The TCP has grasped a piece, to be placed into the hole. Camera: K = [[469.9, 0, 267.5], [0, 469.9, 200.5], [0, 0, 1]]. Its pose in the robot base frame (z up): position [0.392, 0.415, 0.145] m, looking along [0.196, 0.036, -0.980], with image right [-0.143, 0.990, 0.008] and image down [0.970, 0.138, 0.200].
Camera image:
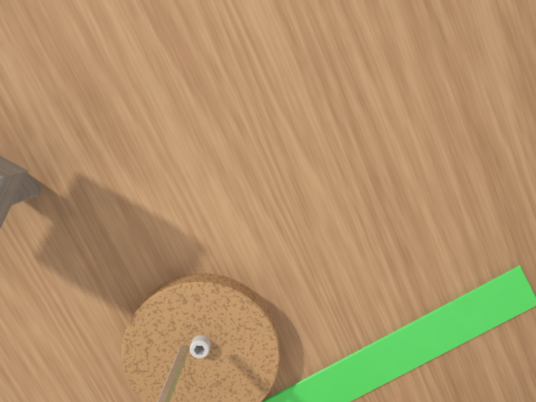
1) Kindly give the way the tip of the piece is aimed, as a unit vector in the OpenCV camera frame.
[0.11, -0.40, 0.91]
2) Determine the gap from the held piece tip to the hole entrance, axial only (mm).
8.5
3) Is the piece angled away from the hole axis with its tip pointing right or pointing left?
right
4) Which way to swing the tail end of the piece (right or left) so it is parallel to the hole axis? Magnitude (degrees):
3 degrees right
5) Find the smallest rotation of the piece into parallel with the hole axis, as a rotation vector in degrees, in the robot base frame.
[-5, -13, 0]
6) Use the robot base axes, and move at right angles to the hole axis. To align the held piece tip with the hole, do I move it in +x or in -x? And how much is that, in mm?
5.0 mm +x
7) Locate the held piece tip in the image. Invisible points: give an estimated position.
(184, 348)
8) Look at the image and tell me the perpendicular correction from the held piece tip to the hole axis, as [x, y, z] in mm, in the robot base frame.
[5.0, 3.6, 0.0]
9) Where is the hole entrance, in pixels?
(199, 350)
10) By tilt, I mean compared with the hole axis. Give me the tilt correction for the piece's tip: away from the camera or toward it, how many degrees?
Away from the camera, 14°
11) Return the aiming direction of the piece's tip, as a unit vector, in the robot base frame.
[-0.22, 0.09, -0.97]
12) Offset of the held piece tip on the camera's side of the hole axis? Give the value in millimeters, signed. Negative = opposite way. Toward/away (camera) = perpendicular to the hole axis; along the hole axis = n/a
+4.4
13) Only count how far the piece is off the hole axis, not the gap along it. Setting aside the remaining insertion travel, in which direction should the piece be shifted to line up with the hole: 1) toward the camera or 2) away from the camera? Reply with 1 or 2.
2
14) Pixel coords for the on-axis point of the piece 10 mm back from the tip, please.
(174, 373)
